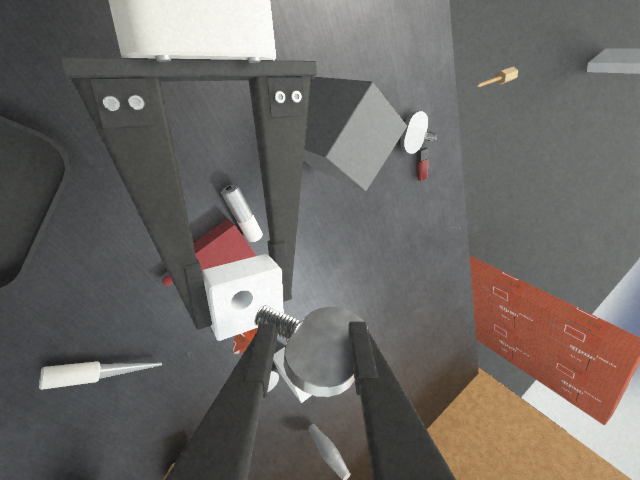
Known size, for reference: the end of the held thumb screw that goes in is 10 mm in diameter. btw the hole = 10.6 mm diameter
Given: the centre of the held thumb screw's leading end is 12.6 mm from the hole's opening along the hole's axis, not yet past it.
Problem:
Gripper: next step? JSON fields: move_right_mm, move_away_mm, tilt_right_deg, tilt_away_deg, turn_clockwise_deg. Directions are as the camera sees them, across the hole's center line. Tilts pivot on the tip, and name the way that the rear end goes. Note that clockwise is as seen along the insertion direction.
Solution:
{"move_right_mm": -3.1, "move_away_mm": -2.3, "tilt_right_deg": -28, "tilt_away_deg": -21, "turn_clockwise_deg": 0}
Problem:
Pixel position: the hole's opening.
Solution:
(242, 300)
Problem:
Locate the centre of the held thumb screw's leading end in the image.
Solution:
(260, 314)
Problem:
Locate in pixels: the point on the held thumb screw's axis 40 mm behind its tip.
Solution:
(343, 353)
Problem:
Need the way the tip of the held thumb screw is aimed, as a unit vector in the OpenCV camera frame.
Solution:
[-0.89, -0.32, 0.31]
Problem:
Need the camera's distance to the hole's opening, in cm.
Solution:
16.7 cm
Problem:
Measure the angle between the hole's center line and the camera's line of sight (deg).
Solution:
39°
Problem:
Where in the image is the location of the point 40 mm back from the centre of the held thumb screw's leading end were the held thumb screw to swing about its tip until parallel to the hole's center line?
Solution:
(302, 379)
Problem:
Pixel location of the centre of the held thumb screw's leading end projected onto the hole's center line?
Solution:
(251, 315)
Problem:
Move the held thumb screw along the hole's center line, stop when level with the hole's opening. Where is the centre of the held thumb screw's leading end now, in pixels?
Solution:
(250, 299)
